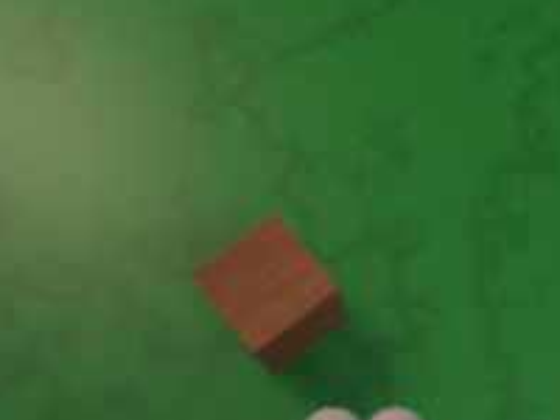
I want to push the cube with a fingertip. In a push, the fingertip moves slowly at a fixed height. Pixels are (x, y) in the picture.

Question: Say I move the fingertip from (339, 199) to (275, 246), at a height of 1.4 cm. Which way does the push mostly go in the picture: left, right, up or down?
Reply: left

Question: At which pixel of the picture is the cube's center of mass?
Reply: (273, 297)

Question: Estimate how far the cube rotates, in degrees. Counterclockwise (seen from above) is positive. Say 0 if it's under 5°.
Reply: 26
